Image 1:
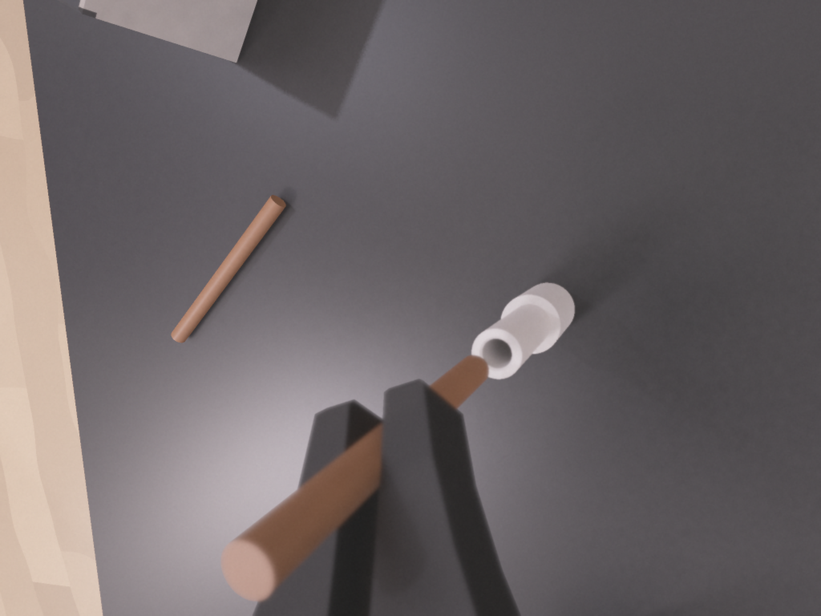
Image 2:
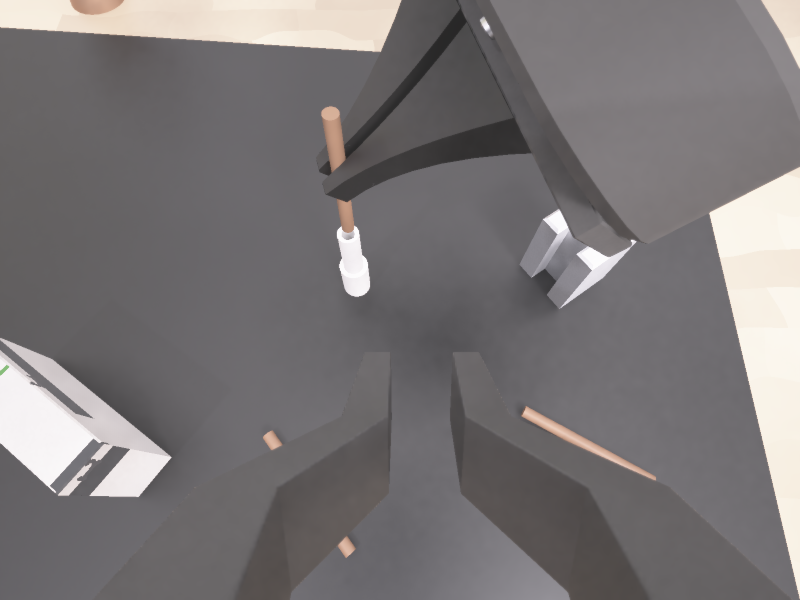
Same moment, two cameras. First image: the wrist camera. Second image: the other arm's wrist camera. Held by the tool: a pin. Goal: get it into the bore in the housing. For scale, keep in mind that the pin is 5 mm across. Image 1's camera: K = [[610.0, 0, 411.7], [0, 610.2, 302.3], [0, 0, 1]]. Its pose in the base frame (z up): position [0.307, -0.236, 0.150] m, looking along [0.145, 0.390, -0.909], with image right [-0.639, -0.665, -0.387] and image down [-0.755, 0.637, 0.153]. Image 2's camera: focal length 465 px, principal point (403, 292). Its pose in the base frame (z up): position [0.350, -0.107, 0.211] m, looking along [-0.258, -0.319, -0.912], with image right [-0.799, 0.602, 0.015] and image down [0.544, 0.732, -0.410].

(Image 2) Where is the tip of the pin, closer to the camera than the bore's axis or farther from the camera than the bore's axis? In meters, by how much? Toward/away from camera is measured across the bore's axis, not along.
0.0019 m closer
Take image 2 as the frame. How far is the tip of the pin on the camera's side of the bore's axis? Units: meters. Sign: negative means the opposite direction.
0.0019
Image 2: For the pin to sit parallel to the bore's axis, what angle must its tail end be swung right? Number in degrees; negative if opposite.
-1
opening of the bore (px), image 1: (496, 354)
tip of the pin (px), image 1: (474, 369)
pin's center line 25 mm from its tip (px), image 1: (415, 421)
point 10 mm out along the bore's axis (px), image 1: (480, 368)
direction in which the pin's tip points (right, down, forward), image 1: [0.39, -0.17, 0.90]
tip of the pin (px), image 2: (348, 227)
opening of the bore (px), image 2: (348, 233)
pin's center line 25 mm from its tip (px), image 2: (342, 188)
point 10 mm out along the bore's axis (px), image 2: (345, 220)
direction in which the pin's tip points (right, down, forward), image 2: [-0.03, 0.40, 0.91]
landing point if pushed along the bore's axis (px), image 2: (349, 237)
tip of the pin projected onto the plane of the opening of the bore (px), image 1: (487, 358)
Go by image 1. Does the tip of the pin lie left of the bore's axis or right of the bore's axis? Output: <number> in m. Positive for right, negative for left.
-0.0016
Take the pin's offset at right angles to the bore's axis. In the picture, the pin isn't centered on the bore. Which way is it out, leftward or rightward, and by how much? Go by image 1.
Leftward, 1.6 mm
